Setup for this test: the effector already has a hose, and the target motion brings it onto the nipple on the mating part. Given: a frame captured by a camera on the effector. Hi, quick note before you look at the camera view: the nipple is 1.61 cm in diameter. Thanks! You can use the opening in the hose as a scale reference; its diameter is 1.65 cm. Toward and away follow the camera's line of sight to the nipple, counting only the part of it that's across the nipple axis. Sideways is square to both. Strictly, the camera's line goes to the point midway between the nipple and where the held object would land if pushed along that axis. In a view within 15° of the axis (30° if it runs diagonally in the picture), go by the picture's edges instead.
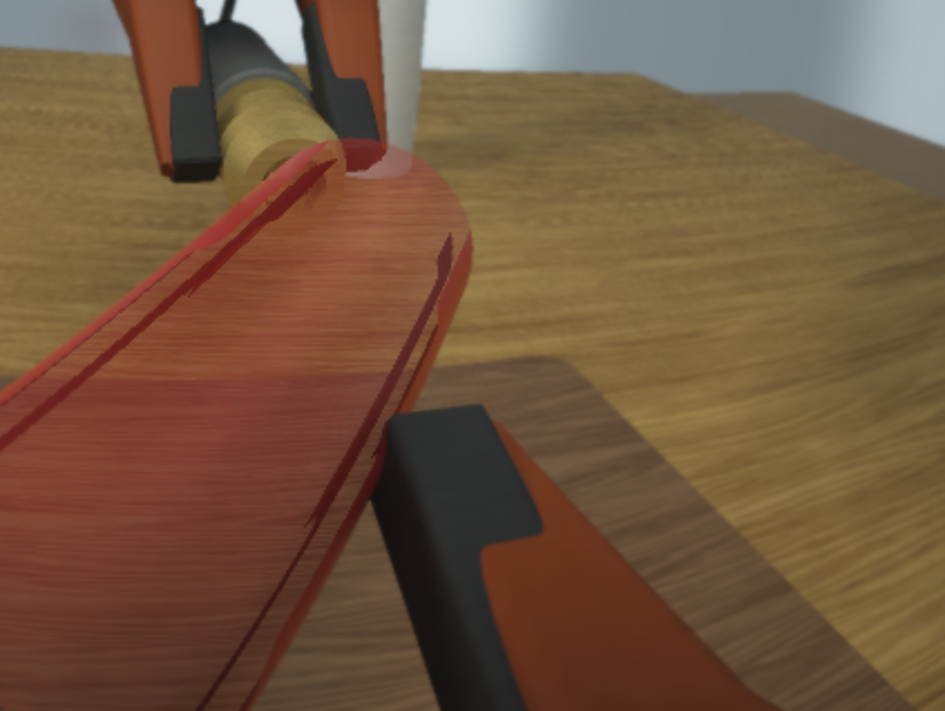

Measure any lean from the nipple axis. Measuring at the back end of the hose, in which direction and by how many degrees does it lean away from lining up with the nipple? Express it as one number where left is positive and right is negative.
+28°
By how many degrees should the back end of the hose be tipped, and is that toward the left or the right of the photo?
28°, toward the right.
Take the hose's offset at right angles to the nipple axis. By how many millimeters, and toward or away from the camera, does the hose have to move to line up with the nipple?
3.8 mm away from the camera.
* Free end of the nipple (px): (293, 187)
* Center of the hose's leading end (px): (361, 244)
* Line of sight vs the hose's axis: 30 deg
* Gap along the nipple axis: 27.9 mm
